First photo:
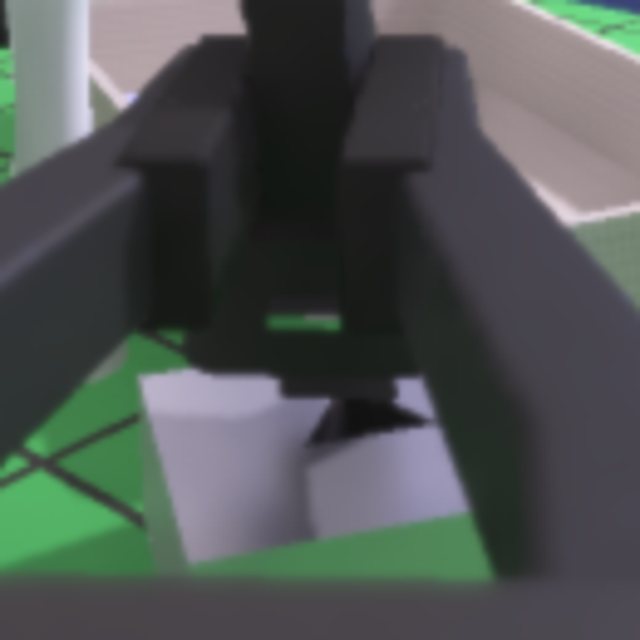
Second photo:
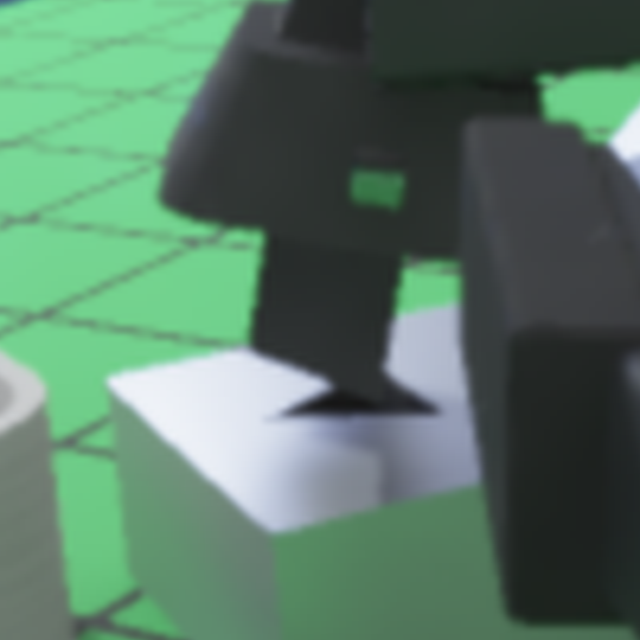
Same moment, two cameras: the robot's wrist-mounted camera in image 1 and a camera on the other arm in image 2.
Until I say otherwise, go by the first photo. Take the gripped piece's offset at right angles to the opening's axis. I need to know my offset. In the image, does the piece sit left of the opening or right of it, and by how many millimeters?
Left of it, 2.2 mm
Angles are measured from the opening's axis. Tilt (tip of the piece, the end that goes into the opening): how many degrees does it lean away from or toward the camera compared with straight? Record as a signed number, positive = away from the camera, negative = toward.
14.3°
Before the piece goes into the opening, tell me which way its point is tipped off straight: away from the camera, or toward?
Away
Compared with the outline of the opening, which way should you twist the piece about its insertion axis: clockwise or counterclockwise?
Twist it counterclockwise.
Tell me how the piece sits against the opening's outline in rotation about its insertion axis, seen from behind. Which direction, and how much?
Clockwise, 22.6 degrees
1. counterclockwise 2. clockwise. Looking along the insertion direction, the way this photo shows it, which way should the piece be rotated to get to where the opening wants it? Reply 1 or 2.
1
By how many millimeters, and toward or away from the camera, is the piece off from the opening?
2.4 mm away from the camera.
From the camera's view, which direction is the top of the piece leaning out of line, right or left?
Left
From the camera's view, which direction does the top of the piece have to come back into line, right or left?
Right
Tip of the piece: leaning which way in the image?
Right
